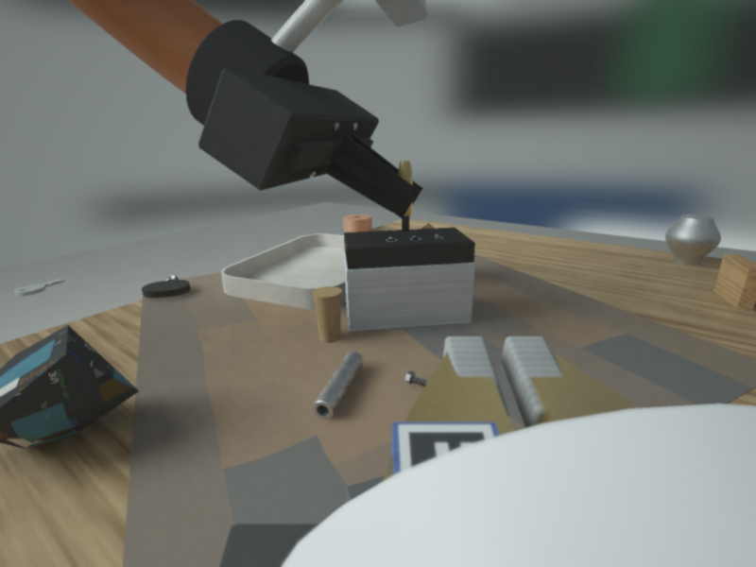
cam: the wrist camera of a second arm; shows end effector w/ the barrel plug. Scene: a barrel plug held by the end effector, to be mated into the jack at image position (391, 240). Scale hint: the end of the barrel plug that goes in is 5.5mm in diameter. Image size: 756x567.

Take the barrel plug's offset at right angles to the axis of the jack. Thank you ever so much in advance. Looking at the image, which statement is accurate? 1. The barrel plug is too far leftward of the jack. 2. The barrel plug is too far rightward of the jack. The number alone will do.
2
